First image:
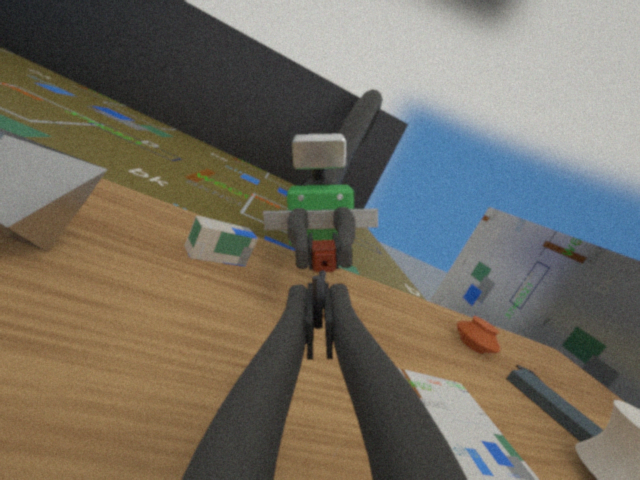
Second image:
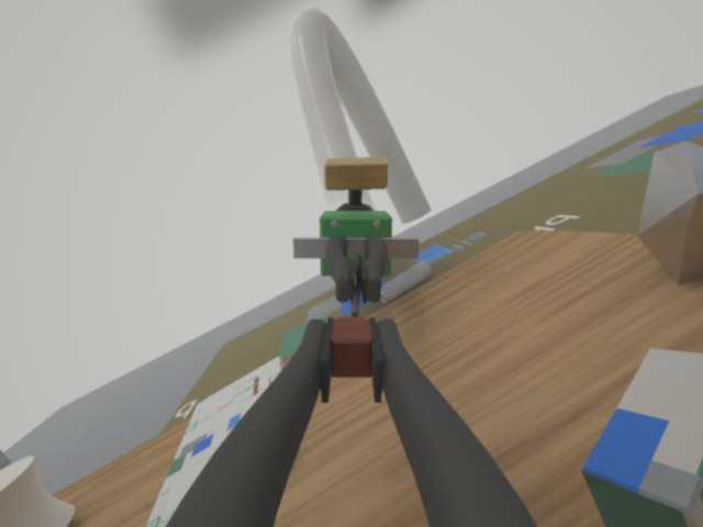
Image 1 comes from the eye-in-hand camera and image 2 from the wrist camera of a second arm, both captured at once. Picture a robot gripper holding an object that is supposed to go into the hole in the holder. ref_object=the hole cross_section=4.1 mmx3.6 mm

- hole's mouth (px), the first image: (324, 263)
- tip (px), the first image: (322, 273)
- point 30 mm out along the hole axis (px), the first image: (326, 285)
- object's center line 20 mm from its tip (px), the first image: (321, 289)
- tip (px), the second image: (354, 315)
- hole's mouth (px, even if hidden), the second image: (351, 329)
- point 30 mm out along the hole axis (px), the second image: (351, 303)
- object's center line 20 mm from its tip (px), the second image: (356, 300)
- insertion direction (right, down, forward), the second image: [0.00, 0.23, -0.97]
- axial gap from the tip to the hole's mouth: 14.4 mm
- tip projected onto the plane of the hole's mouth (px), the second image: (355, 329)
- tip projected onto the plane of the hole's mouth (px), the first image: (321, 263)

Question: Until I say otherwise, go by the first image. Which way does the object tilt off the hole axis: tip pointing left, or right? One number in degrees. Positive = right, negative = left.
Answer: 3

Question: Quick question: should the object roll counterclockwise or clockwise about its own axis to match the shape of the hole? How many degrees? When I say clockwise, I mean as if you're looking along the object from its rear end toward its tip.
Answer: Can't tell exactly from this view: somewhere between 22° clockwise and 7° counterclockwise. A closer look or another angle would help.

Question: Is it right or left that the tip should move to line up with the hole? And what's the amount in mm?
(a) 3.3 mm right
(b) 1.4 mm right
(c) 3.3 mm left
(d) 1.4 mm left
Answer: b

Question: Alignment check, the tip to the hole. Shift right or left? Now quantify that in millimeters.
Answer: 1.4 mm right

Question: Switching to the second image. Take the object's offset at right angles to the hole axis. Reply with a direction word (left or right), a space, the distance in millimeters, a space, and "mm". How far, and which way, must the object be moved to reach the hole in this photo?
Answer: left 1.4 mm
